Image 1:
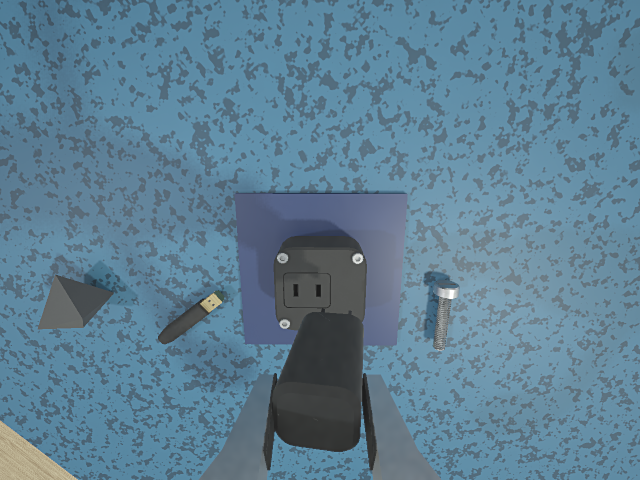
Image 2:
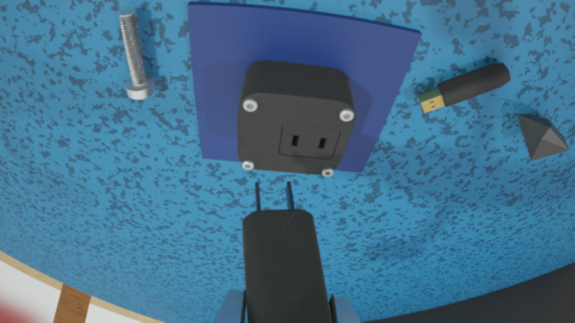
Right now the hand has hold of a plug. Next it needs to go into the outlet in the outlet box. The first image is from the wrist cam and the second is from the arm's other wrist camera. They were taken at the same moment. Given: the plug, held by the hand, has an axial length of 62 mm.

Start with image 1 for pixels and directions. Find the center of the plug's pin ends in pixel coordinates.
(336, 315)
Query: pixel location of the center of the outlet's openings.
(307, 290)
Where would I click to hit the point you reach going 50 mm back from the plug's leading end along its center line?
(321, 392)
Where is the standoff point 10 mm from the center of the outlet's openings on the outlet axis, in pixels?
(306, 298)
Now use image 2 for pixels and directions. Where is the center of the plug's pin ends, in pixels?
(272, 185)
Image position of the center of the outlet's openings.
(308, 142)
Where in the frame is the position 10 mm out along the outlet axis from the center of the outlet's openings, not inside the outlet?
(309, 159)
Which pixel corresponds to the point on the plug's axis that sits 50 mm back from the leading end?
(286, 308)
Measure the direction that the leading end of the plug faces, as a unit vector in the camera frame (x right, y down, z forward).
[-0.12, -0.77, 0.62]
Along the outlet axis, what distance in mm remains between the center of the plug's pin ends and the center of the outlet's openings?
26 mm
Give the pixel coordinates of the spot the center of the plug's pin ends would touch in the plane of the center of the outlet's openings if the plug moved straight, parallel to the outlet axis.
(275, 138)
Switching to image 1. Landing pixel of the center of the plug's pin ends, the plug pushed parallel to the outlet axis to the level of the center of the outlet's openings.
(334, 292)
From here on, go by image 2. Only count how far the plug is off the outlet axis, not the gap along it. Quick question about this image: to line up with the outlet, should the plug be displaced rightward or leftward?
It should be displaced rightward.
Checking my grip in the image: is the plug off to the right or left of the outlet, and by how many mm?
Left, 15 mm
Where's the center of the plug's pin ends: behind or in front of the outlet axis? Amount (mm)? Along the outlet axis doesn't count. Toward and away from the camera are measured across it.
in front, 2 mm
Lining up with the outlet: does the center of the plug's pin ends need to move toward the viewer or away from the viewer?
away
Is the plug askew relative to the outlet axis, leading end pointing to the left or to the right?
left
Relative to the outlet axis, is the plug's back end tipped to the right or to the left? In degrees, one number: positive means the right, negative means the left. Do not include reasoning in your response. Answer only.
8
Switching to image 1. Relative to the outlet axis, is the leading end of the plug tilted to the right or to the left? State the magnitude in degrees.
right, 8 degrees
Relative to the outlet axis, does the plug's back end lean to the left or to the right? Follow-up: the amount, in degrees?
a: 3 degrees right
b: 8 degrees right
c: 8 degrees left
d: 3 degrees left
c
